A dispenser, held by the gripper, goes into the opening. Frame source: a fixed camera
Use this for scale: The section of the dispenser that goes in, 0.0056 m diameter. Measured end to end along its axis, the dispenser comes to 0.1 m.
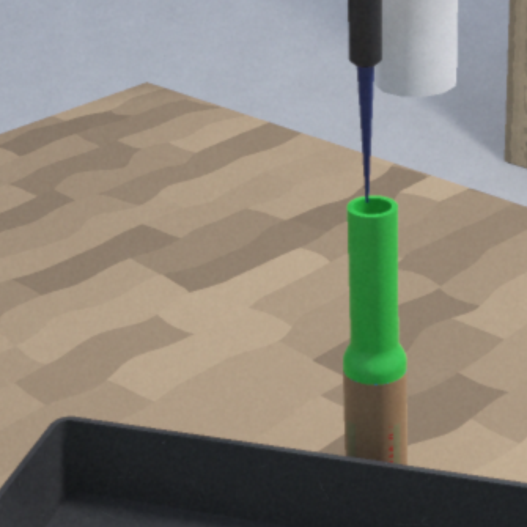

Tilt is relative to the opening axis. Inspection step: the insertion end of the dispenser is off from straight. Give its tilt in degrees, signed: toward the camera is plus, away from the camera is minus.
-5.7°
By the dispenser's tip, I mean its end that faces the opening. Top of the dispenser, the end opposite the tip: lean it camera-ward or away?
Away
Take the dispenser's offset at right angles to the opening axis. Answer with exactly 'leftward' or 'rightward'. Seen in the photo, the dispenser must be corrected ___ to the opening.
rightward
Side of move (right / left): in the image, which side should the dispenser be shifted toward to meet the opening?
Right
